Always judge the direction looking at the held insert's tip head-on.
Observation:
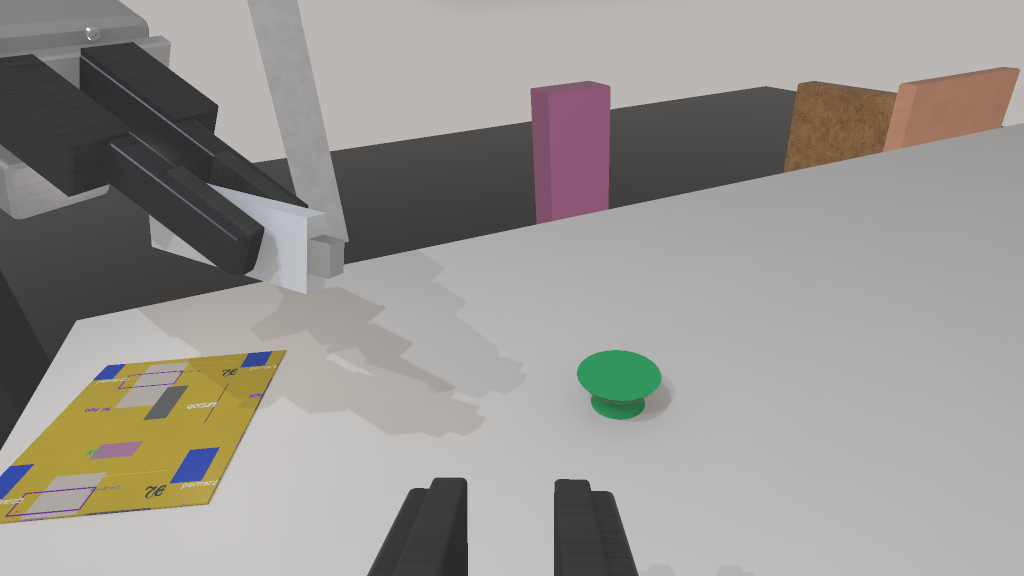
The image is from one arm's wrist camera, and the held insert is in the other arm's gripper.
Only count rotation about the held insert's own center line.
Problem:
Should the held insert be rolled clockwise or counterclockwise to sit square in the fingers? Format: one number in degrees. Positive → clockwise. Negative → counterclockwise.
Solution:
-12
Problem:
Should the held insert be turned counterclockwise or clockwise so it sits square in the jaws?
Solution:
Counterclockwise
